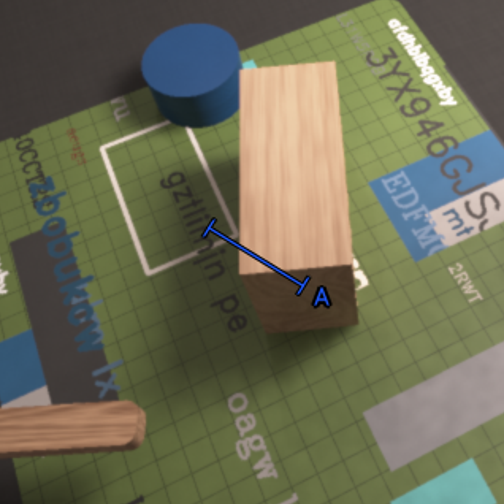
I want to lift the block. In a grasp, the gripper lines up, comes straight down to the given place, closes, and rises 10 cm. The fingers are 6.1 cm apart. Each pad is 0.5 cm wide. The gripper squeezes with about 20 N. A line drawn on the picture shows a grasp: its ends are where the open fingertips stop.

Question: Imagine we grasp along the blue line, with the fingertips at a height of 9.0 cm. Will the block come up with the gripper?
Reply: No
